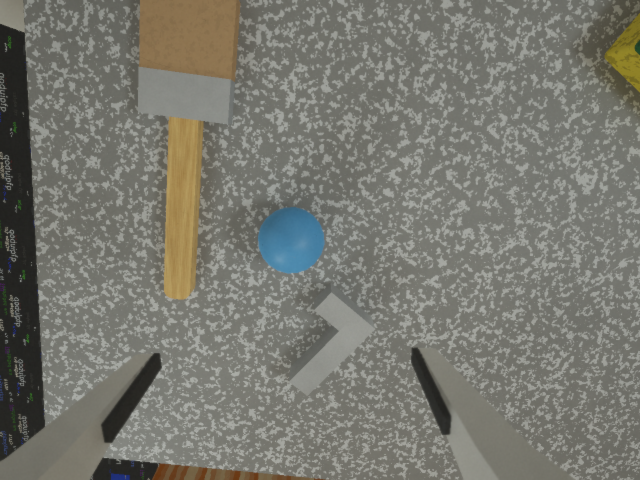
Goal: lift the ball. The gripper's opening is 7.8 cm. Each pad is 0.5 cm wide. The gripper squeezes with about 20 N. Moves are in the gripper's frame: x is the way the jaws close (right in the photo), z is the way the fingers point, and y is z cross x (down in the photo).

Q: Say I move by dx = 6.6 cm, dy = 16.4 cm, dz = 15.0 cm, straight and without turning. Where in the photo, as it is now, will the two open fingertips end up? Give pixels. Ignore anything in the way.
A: (341, 437) and (439, 435)

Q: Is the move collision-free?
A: Yes.
